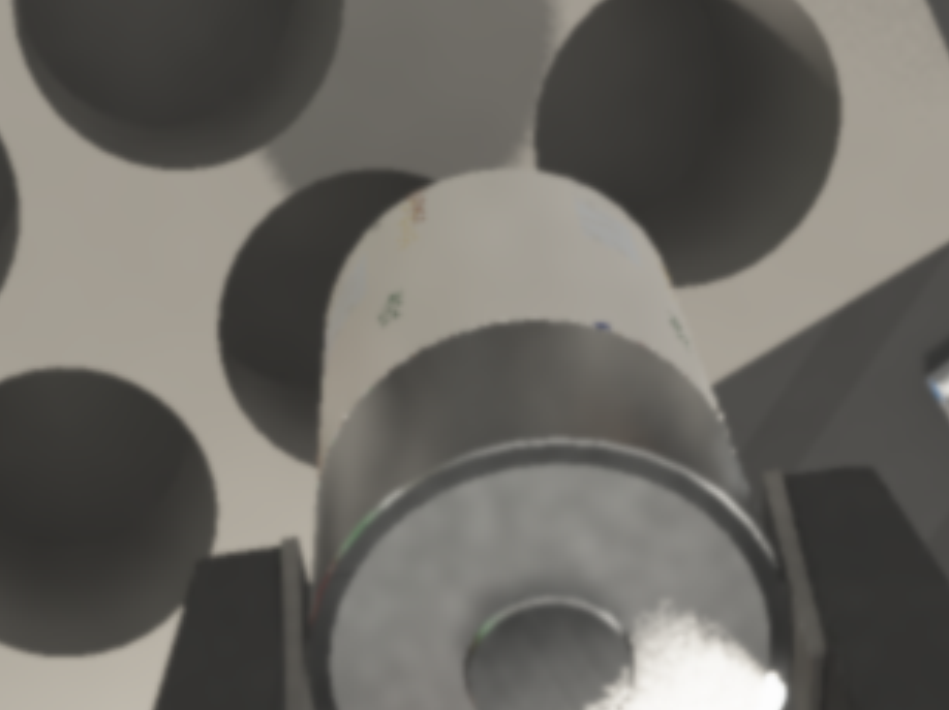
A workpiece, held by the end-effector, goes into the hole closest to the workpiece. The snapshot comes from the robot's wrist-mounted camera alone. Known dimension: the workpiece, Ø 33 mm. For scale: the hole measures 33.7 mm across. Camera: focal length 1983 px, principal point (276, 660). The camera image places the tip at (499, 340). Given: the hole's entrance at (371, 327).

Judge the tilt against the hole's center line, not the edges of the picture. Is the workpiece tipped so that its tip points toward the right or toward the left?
Its tip points toward the right.
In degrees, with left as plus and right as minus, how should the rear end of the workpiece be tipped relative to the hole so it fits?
-9°
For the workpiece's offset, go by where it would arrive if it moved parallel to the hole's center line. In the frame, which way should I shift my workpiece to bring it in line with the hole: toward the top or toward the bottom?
bottom
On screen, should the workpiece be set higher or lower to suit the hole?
lower
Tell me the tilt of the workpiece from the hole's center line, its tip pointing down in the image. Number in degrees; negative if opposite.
-8
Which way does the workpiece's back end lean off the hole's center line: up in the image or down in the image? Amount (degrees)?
8 degrees down
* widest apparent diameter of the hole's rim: 313 px
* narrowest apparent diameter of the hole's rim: 298 px
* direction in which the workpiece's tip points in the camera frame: [0.04, -0.50, 0.86]
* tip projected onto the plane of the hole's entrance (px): (442, 281)
